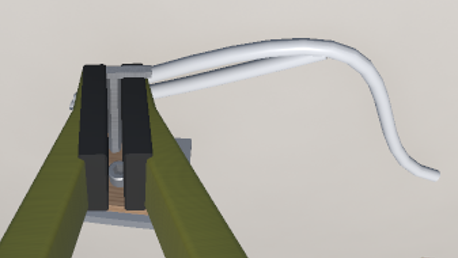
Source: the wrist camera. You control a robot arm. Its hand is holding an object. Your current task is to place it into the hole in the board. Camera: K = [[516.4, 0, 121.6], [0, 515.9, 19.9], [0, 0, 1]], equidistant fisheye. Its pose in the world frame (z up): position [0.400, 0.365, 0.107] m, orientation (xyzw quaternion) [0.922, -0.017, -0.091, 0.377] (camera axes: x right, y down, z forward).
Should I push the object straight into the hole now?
No. Tilt the object's tail end 6° left and 13° closer to the camera, pivoting on its leading end. Roll it 11° clockwise, as seen from its tail end. Then guide it straight in.
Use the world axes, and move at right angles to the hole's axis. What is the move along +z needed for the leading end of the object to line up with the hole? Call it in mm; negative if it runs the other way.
0
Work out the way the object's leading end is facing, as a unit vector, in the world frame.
[-0.05, -0.97, 0.24]
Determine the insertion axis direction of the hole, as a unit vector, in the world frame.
[-0.02, -1.00, 0.00]
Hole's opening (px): [119, 169]
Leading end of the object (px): [115, 149]
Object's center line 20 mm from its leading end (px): [114, 102]
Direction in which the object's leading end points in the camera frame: [0.01, 0.86, 0.51]
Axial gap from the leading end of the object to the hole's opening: 14 mm
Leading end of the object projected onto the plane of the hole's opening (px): [119, 169]
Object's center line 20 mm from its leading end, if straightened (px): [109, 113]
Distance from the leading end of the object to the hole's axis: 0 mm
